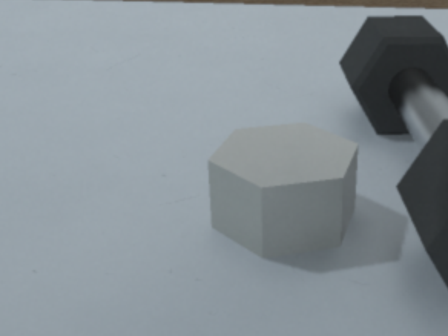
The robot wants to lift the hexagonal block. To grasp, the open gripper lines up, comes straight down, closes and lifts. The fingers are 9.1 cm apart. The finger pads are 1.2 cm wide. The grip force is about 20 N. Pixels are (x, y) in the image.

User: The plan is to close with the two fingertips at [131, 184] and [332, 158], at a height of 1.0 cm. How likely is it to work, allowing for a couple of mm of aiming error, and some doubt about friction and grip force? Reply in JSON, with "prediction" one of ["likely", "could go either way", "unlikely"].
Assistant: {"prediction": "could go either way"}
